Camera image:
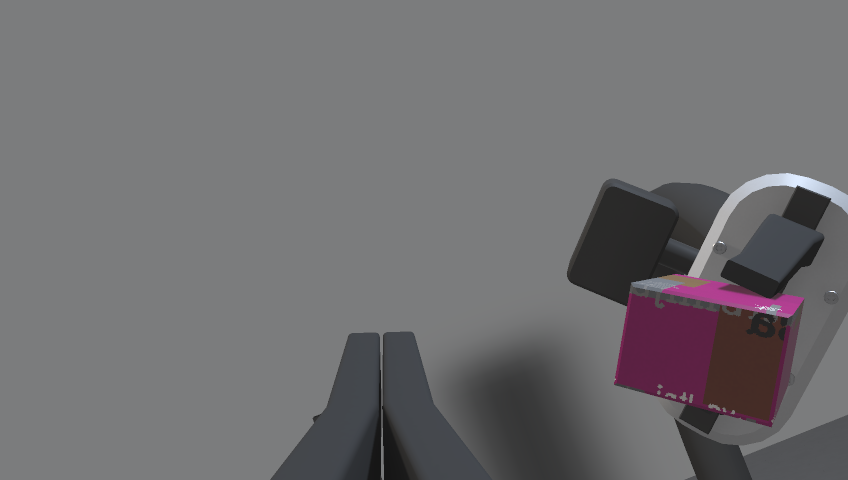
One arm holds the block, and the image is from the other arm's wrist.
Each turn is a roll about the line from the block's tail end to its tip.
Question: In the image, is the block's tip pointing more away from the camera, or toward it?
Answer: Toward
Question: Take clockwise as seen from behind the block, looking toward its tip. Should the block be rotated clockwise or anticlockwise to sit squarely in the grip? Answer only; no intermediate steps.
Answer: Anticlockwise
